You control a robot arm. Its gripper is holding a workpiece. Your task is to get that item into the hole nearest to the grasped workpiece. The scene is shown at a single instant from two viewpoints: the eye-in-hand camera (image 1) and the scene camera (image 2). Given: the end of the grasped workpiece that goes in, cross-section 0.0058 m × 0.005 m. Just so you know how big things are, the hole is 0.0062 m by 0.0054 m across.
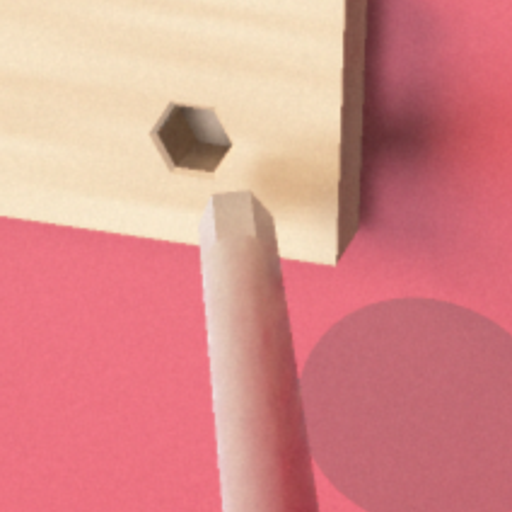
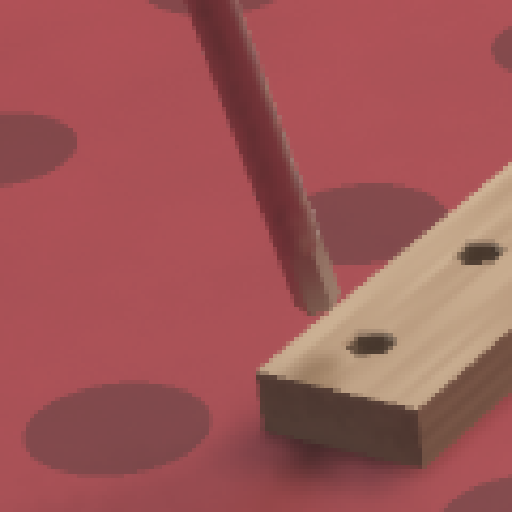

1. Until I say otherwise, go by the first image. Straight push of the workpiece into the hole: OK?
Not yet. Tilt the workpiece's tail end 17 degrees left and 3 degrees up in the image, pivoting on its tip. Turn it 10 degrees clockwise, as seen from its tail end. Move the workpiece 5.0 mm left and 3.9 mm up in the image. Then slide it straight in.
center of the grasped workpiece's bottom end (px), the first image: (235, 219)
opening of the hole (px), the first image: (193, 140)
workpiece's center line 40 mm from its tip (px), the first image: (264, 453)
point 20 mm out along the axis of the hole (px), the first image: (115, 227)
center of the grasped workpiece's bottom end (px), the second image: (318, 301)
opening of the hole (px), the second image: (369, 343)
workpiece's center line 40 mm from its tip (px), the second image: (229, 53)
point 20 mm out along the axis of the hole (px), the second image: (354, 196)
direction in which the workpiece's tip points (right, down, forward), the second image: [0.20, 0.61, 0.77]
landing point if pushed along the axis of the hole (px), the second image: (324, 358)
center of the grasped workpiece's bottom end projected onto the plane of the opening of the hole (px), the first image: (261, 186)
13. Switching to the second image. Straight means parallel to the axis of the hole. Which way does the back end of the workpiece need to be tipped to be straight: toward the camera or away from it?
The back end needs to be tipped away from the camera.
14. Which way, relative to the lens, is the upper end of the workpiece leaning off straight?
Toward the lens
